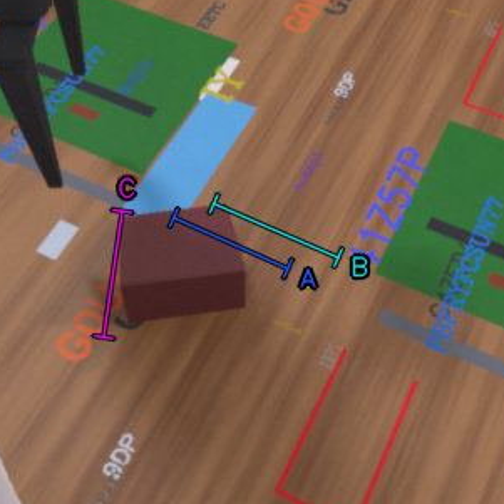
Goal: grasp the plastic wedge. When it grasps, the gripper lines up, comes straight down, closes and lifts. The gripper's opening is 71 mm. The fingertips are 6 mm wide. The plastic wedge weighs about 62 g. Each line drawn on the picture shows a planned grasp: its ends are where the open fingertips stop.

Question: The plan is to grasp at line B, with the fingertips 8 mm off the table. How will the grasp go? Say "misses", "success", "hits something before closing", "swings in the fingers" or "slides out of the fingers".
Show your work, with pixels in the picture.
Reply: Open fingertips: (213, 203) and (338, 257)
Way in: clear.
The fingers overlap it by 1 mm from their tips.
They meet a corner or a slope.
That's too steep for friction to hold.
Answer: slides out of the fingers
